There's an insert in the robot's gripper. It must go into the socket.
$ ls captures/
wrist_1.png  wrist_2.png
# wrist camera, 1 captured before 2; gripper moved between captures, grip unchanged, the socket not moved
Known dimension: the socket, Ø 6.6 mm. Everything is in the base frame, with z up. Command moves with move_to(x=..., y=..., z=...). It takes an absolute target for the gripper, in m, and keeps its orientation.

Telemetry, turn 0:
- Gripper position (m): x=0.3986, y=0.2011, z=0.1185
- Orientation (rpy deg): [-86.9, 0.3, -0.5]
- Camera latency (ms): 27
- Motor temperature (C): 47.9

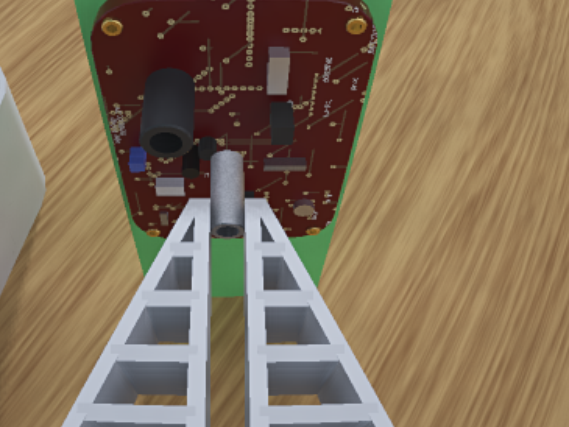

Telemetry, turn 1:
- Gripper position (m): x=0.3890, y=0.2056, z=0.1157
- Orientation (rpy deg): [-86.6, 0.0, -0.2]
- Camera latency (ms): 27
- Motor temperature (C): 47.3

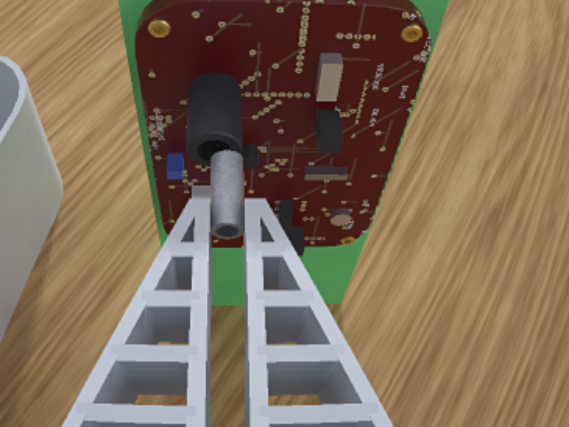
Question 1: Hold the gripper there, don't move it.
move_to(x=0.3890, y=0.2056, z=0.1157)

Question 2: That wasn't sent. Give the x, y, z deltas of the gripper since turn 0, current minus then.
x=-0.0096, y=0.0045, z=-0.0028
